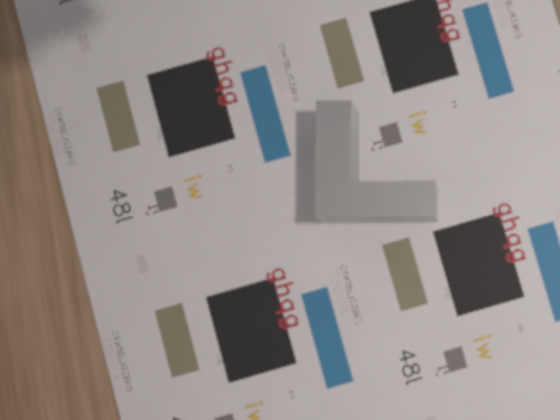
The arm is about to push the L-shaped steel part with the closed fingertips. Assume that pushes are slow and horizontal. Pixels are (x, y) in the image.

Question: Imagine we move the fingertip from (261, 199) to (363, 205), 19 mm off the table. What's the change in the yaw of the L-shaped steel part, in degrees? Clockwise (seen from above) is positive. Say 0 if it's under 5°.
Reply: -40
